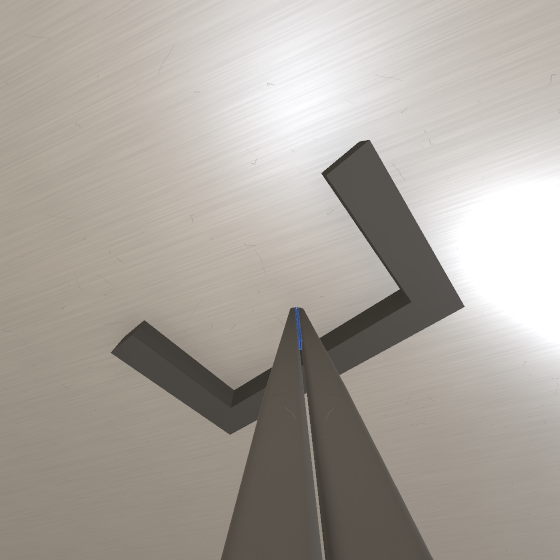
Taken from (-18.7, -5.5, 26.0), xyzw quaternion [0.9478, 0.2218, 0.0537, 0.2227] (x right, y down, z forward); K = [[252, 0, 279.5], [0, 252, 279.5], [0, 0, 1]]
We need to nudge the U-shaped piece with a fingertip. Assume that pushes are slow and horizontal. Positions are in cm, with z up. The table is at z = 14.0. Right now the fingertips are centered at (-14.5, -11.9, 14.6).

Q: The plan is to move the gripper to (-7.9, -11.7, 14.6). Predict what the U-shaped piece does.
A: It slides, and turns clockwise by about 15° (seen from above).

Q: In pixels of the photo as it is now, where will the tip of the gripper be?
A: (396, 350)

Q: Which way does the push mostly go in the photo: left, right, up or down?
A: right

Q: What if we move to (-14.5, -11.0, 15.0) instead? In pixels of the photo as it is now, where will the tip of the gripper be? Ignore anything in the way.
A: (305, 302)

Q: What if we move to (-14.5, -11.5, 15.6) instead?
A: (301, 316)
